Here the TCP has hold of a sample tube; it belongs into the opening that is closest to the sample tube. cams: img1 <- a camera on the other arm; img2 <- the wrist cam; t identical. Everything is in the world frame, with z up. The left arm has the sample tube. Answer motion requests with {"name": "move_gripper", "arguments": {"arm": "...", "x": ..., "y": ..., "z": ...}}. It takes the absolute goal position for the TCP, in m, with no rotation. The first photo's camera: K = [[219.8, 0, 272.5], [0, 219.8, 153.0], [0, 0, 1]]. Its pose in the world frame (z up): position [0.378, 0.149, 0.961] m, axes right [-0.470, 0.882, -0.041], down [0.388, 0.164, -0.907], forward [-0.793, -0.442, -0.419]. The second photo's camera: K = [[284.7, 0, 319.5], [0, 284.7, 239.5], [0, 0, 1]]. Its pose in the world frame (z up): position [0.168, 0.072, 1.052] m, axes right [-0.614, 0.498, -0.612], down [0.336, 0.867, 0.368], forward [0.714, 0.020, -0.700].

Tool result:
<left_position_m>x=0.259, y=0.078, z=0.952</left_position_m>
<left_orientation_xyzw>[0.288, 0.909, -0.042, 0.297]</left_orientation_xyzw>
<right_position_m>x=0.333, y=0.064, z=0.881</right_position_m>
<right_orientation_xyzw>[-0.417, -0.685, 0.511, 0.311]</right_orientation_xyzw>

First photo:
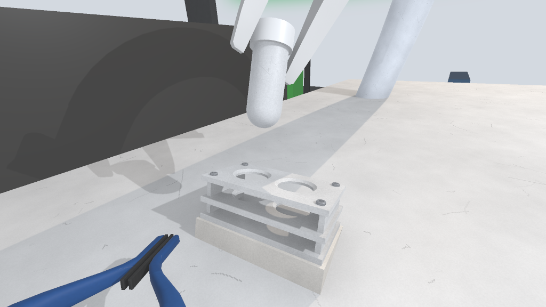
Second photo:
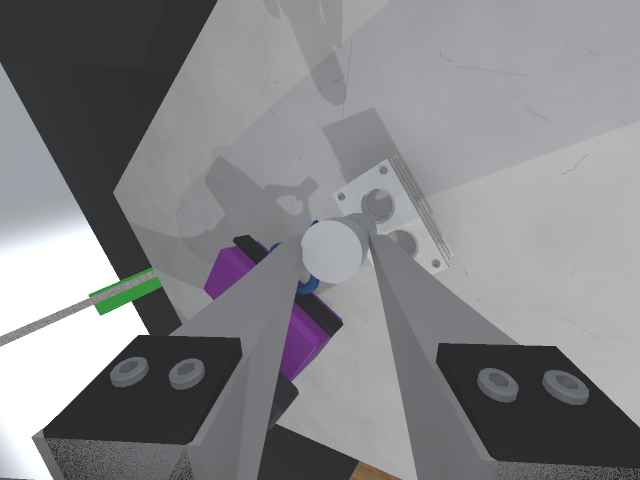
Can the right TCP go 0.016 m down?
{"name": "move_gripper", "arguments": {"arm": "right", "x": 0.333, "y": 0.064, "z": 0.865}}
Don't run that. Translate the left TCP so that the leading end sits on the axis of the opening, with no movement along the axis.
{"name": "move_gripper", "arguments": {"arm": "left", "x": 0.255, "y": 0.071, "z": 0.951}}
